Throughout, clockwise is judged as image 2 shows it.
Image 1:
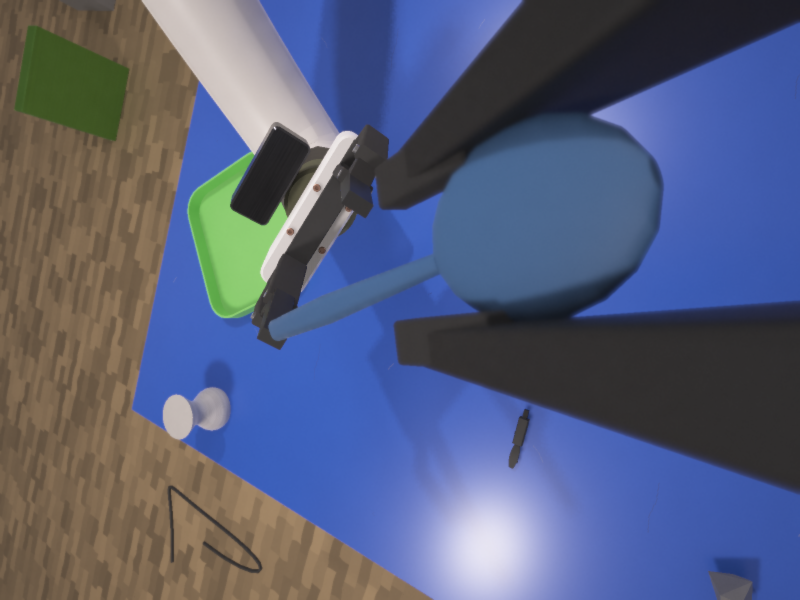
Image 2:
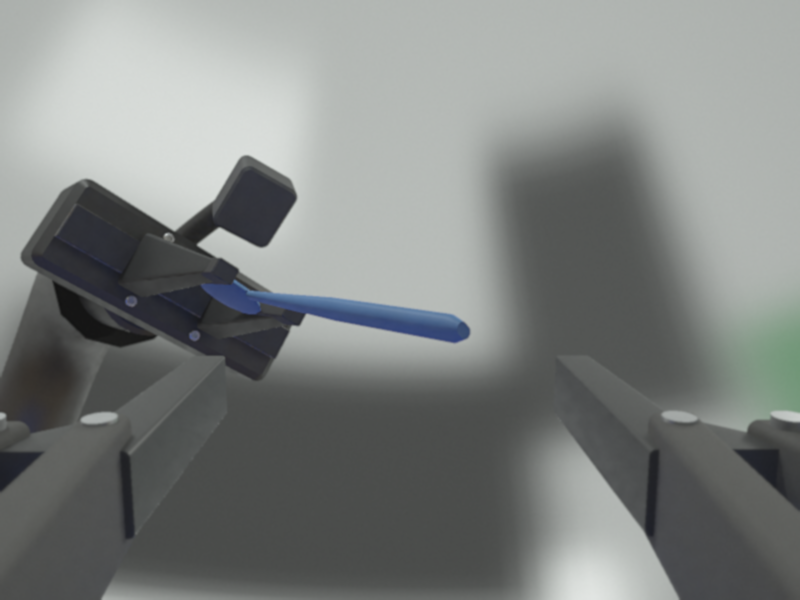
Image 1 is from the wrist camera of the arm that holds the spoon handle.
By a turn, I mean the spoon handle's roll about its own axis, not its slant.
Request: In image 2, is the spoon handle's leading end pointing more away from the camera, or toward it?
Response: Toward
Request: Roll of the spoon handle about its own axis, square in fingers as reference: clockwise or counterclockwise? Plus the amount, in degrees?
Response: Clockwise, 11°
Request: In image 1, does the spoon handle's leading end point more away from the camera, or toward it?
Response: Away
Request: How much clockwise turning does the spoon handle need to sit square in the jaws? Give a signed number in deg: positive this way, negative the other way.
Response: -11
